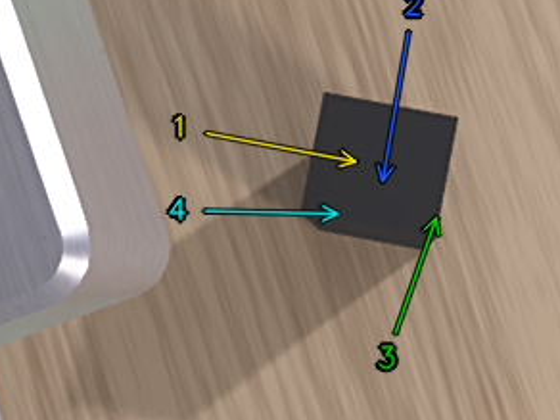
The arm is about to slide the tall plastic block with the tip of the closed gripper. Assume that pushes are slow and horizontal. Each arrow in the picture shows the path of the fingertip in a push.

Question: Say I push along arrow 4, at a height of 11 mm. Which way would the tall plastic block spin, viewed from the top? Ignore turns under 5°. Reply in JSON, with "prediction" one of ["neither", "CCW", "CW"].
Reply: {"prediction": "CCW"}
